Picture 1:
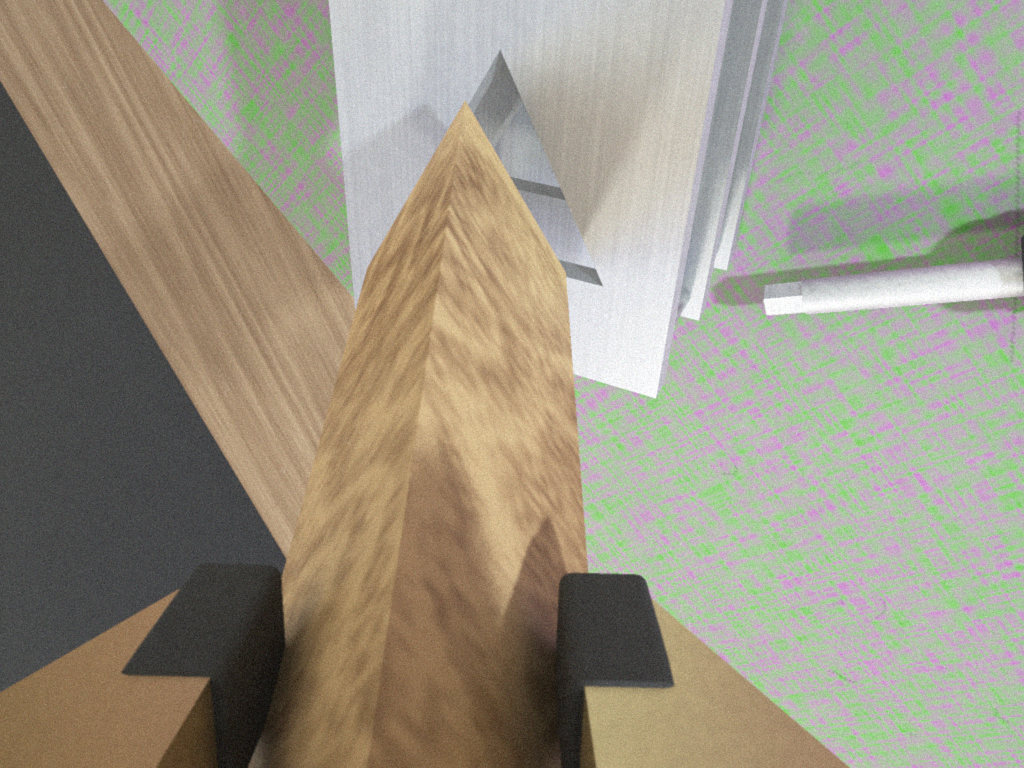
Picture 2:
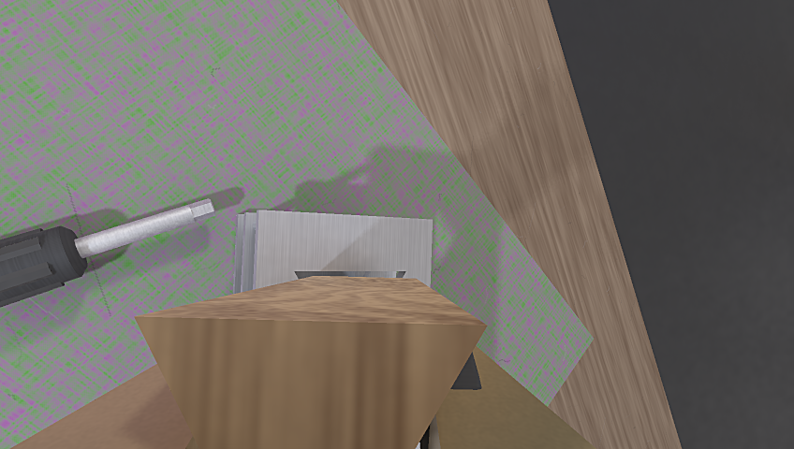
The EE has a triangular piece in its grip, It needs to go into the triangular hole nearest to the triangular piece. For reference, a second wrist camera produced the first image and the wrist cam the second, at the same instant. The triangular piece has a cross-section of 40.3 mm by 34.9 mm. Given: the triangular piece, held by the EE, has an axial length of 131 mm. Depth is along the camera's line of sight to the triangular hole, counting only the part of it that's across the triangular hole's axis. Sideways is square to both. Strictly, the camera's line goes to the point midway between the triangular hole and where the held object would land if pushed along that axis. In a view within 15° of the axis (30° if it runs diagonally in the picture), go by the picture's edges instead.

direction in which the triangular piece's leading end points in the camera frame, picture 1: [0.01, -0.63, 0.77]

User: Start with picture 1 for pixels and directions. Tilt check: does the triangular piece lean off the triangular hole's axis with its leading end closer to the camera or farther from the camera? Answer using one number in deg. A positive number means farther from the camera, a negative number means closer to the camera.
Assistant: 15.6
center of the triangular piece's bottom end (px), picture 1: [466, 218]
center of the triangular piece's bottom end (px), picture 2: [364, 306]
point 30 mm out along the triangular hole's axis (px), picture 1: [421, 256]
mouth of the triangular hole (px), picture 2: [351, 305]

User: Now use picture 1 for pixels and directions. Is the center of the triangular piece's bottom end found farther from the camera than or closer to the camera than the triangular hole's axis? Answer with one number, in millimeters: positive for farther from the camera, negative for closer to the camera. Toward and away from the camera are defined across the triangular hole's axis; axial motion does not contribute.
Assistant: 1.7

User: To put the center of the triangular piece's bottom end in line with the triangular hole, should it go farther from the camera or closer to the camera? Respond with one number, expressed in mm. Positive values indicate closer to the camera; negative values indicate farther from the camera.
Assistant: 1.7
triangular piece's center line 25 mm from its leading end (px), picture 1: [458, 288]
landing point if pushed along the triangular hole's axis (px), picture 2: [355, 302]
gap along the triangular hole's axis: 10.3 mm
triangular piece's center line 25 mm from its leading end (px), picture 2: [360, 314]
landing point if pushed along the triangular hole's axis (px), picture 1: [489, 199]
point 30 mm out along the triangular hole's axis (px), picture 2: [381, 318]
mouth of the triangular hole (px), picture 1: [496, 195]

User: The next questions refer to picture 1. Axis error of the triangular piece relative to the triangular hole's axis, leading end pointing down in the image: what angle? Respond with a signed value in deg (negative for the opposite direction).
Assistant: -19.4
